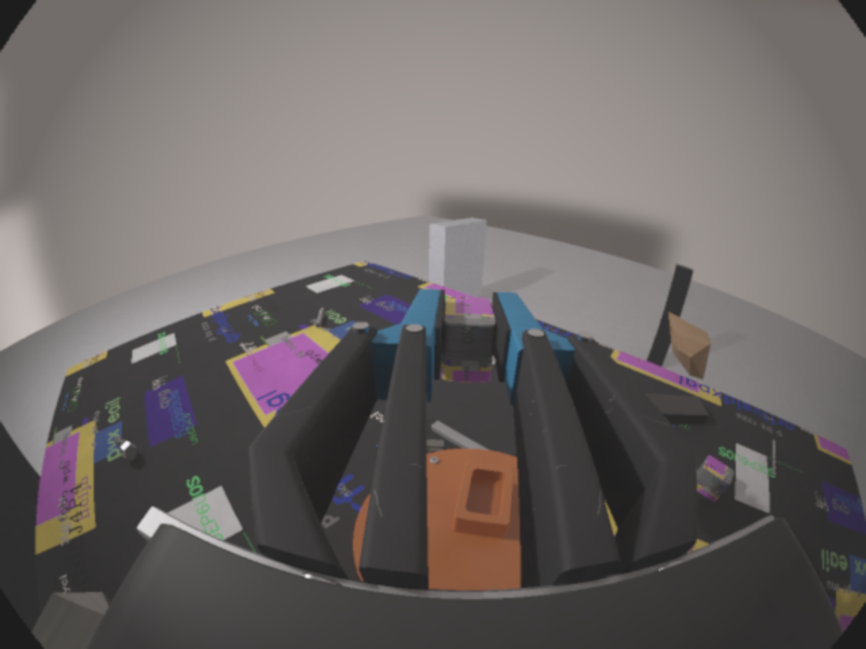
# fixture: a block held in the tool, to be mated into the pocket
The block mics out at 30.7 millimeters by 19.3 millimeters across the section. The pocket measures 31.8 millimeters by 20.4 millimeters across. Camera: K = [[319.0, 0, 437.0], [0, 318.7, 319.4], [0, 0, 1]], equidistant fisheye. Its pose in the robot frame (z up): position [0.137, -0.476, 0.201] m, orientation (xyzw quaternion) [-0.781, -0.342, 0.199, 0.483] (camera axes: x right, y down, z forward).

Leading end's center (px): [465, 362]
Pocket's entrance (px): [486, 491]
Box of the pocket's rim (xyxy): [464, 467, 505, 516]
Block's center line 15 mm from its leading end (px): [467, 330]
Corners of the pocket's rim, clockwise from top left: [473, 467], [505, 472], [501, 516], [464, 511]
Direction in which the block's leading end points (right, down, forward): [-0.02, 0.92, 0.38]
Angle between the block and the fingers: 90°
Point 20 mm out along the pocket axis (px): [491, 471]
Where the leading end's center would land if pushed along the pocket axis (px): [454, 479]
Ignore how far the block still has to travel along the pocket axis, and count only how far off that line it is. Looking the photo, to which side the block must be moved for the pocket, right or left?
Right
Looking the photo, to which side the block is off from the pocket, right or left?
Left
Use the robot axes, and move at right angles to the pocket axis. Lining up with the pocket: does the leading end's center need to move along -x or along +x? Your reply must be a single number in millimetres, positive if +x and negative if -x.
+19
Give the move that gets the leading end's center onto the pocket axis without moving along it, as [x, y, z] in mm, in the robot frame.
[19.1, 6.8, 0.0]
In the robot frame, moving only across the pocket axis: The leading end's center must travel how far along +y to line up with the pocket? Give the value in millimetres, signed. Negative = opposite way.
+7
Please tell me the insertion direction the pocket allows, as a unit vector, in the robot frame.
[0.00, 0.00, -1.00]
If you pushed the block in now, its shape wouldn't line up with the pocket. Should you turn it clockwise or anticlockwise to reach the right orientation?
Turn it clockwise.
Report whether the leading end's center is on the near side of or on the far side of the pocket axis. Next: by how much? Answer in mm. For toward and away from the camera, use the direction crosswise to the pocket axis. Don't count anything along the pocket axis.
5 mm to the far side
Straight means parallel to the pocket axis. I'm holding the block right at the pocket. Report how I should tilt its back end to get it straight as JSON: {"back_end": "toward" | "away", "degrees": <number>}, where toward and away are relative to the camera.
{"back_end": "toward", "degrees": 4}
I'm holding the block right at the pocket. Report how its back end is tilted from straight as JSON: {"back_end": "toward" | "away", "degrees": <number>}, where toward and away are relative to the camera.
{"back_end": "away", "degrees": 4}
